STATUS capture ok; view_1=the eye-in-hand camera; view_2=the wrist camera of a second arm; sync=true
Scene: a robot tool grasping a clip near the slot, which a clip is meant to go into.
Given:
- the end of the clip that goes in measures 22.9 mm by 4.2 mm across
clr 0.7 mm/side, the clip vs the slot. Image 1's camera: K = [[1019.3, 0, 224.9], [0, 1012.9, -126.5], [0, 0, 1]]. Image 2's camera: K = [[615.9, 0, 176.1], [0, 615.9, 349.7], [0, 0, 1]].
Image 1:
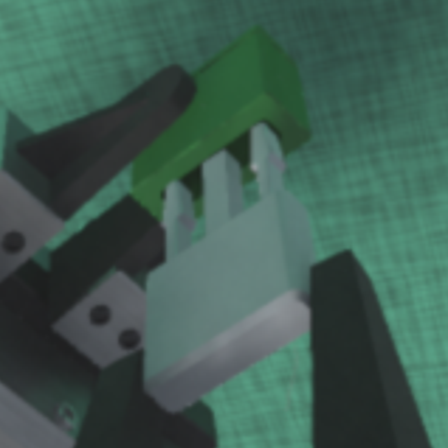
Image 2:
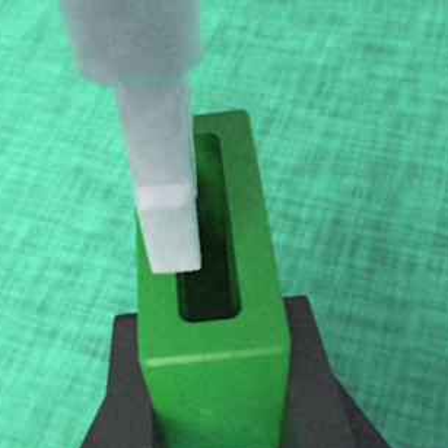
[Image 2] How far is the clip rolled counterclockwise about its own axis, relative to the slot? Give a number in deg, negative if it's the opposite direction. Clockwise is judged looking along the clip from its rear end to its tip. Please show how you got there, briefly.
Across its tip, its midline runs from (151,188) to (196,184)
Matched to the slot, that would run from (151,189) to (196,183)
So it's rolled about 2° clockwise
Answer: -2
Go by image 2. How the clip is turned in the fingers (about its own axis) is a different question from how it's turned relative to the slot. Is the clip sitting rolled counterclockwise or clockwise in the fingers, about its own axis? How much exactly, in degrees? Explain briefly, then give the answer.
Across its tip, its midline runs from (151,188) to (196,184)
Square in the fingers, that would run from (152,186) to (196,186)
So it's rolled about 7° counterclockwise
Answer: 7° counterclockwise
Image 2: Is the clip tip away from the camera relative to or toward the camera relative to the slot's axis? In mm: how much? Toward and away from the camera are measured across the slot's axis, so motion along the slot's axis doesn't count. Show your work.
Image 2: tip at (174,186), slot at (200,217)
Image 1: tip at (221,162), slot at (220,166)
Let g be the gap along the axis, d the offset away from image 2's camera, and s the offset to the right in image 2
s ≈ -2.1 mm
In image 2 it looks 3.1 mm out along the axis: 0.7 g + 0.72 d + 0.02 s = 3.1
In image 1 it looks -0.7 mm out along the axis: 0.61 g - 0.49 d + 0.62 s = -0.7
Solving: g = 2.5 mm, d = 1.9 mm
Answer: 1.9 mm away
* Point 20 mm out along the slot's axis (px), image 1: (225,247)
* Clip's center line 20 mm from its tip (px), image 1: (226,245)
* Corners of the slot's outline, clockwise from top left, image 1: (156,194), (264,116), (285,137), (178,213)
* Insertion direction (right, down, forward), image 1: [-0.04, -0.37, 0.93]
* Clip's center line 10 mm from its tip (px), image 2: (160,92)
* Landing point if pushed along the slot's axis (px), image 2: (177,206)
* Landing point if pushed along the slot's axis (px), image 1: (220,152)
